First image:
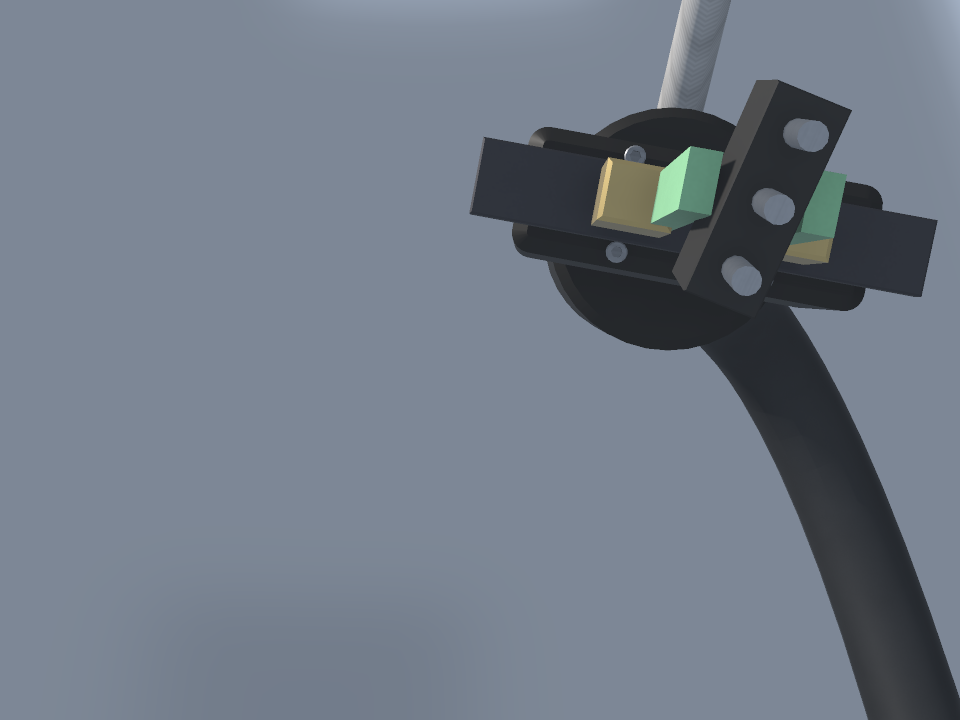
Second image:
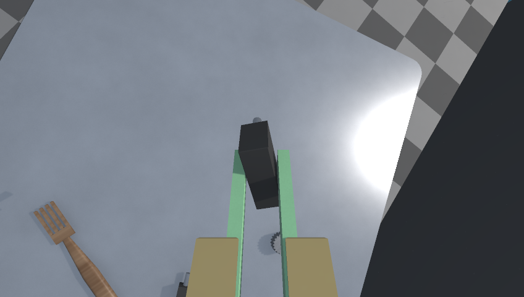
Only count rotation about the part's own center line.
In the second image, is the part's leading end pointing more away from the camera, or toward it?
away

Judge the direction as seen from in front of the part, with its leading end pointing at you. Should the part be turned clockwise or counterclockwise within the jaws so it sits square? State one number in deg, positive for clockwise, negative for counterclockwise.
-12

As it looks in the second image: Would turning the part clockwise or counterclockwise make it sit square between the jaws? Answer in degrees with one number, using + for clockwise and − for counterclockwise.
+12

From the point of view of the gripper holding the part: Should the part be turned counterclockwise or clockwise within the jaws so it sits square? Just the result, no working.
clockwise
